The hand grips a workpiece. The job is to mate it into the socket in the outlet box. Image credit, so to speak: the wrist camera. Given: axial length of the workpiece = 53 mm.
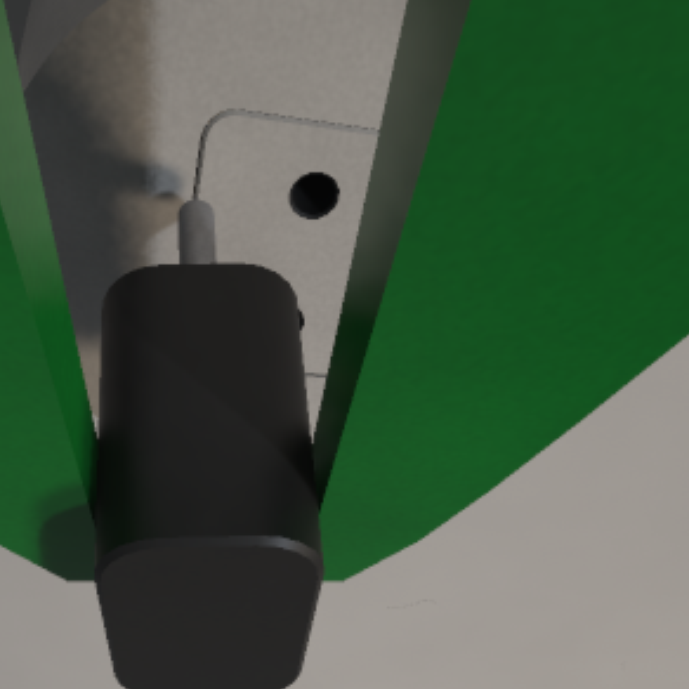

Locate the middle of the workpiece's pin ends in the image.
(196, 276)
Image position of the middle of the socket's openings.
(297, 263)
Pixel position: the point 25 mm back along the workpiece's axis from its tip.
(201, 427)
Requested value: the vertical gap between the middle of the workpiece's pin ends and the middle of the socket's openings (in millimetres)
3.0
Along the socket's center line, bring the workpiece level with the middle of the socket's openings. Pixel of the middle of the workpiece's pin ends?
(196, 261)
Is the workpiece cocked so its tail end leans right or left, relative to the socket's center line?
right
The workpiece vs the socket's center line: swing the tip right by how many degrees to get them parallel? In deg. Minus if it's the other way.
+2
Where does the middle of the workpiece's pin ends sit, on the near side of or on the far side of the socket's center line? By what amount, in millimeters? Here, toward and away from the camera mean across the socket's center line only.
1.0 mm to the near side
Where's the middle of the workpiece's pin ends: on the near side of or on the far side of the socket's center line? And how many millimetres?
1.0 mm to the near side
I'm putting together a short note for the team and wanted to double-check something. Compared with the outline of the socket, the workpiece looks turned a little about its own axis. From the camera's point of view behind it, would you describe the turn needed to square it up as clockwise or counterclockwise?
Clockwise
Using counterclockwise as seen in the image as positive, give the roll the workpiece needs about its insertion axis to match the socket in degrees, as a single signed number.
-8
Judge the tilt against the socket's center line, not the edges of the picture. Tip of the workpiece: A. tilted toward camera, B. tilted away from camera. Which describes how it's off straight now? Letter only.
A
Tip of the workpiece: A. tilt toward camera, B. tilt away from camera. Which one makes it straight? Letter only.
B
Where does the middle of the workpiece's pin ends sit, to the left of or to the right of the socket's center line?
left
